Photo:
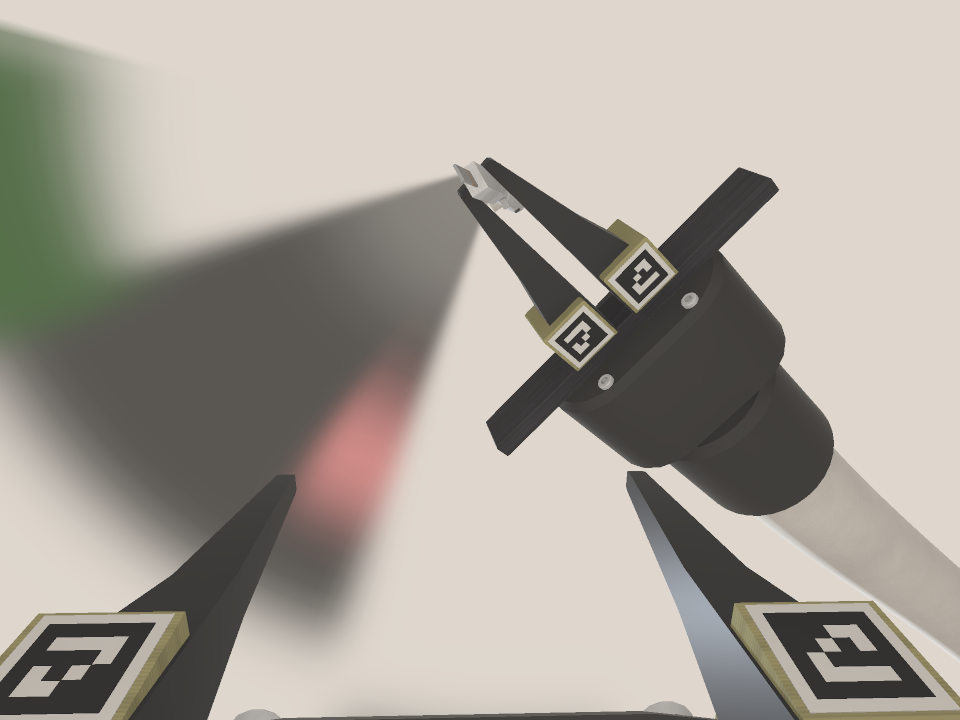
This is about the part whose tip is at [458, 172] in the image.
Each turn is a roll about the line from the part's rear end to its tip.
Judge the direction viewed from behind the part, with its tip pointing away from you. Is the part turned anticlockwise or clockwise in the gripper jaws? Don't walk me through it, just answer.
anticlockwise
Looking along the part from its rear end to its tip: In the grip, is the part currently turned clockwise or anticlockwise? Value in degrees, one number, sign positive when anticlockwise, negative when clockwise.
+16
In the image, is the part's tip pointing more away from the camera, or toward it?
toward
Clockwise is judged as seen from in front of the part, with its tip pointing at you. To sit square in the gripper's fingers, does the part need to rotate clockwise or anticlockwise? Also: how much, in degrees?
16 degrees anticlockwise
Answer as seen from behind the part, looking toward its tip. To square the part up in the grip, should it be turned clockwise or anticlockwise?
clockwise
